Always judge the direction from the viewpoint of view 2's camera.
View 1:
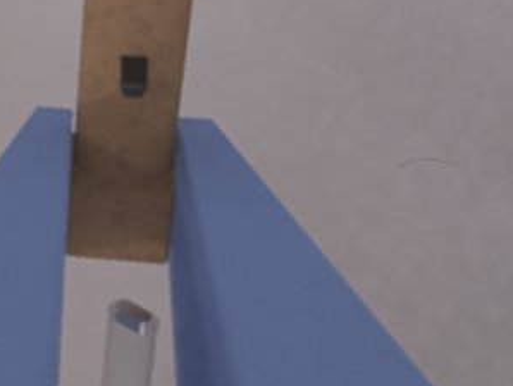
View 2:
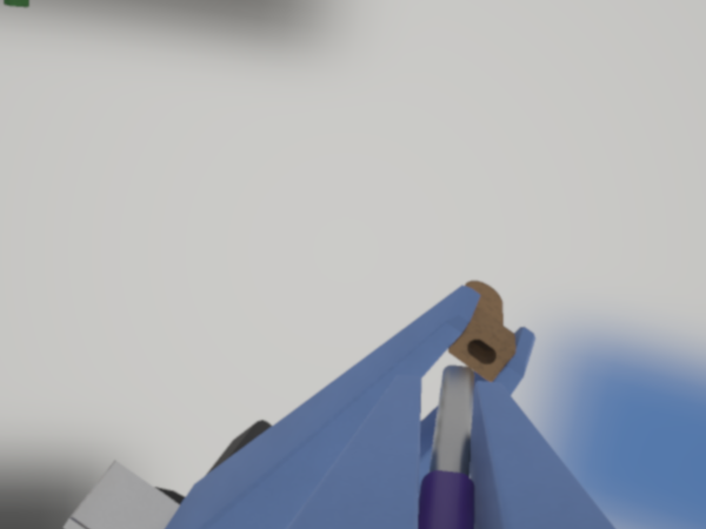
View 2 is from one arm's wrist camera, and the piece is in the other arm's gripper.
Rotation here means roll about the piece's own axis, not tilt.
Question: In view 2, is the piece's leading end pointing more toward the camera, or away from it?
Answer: toward
